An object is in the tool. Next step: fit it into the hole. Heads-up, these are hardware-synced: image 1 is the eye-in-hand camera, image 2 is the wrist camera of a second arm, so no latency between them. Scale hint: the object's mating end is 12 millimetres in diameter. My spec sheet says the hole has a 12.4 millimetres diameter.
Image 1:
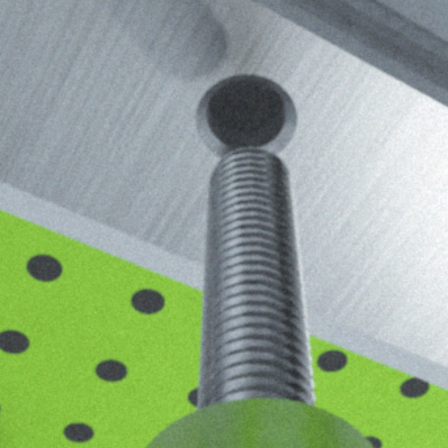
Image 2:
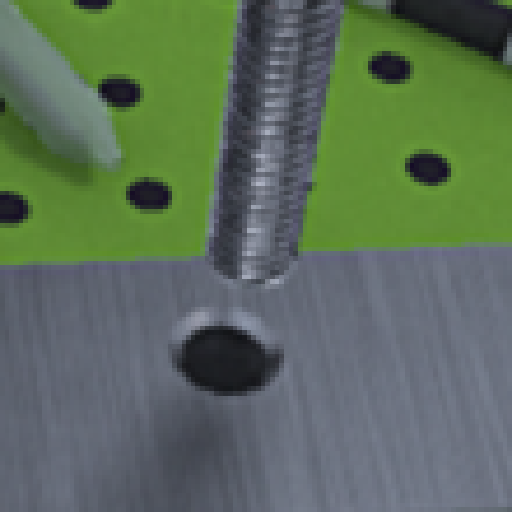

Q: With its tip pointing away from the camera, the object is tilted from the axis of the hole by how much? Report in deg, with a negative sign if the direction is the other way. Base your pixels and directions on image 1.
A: 4
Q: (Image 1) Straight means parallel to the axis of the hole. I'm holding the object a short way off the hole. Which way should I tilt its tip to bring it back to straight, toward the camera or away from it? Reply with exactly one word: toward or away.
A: toward
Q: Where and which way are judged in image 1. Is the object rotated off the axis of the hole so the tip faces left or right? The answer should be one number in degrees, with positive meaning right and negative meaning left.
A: 1
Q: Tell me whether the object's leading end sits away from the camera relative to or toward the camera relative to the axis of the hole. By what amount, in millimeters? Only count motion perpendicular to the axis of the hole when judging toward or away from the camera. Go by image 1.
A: 0.1 mm toward
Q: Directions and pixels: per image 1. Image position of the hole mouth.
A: (246, 120)
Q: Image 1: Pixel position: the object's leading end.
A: (251, 183)
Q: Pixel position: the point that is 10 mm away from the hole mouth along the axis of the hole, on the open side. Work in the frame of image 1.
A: (248, 154)
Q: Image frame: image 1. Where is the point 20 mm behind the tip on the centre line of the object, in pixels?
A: (253, 263)
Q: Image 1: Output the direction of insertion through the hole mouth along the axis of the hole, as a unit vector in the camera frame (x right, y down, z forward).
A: [-0.08, -0.64, 0.76]
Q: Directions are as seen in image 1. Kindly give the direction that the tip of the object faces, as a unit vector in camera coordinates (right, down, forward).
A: [-0.06, -0.59, 0.81]
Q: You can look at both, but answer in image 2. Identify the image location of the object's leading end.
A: (249, 258)
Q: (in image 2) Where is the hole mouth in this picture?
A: (225, 351)
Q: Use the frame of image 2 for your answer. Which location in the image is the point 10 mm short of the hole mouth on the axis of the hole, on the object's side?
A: (238, 300)
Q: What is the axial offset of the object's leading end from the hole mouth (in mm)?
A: 17.7
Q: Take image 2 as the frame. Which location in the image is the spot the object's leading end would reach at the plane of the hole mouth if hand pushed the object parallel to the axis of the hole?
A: (226, 350)
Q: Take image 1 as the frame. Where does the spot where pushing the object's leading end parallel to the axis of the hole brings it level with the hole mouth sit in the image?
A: (247, 120)
